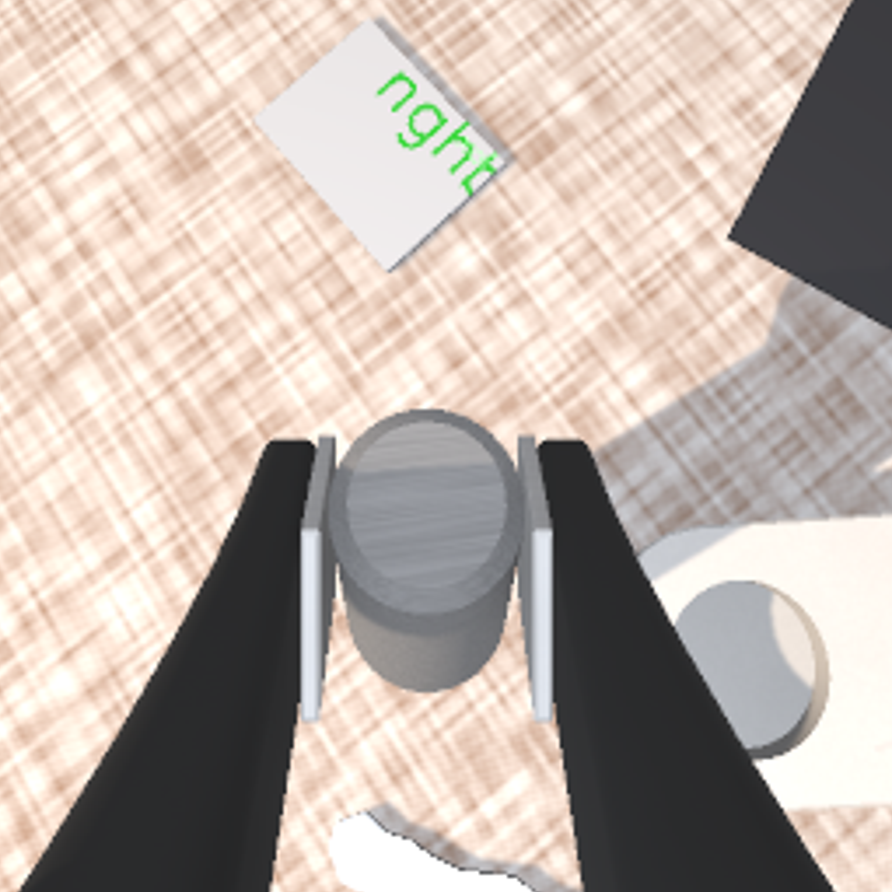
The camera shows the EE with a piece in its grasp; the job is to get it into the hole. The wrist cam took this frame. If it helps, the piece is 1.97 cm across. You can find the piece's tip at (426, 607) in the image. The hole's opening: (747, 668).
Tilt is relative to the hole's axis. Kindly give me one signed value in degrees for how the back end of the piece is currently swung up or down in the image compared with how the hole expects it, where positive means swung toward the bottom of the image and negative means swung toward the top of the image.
-12°
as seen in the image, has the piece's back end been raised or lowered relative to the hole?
it's been raised.
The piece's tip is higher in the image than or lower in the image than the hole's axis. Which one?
higher
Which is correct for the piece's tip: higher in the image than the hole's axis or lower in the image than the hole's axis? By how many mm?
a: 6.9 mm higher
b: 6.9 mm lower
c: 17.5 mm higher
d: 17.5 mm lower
a
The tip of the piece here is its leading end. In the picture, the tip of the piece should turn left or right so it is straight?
right
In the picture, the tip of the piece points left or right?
left
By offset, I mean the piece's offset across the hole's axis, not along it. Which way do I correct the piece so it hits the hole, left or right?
right
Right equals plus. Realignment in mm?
39.2 mm
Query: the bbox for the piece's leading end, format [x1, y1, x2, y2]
[363, 540, 490, 677]
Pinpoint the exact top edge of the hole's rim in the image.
(741, 580)
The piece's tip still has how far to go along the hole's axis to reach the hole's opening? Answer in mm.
Unclear when looking along the axis: about 0 to 21 mm. A side view would help.
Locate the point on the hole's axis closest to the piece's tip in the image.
(752, 671)
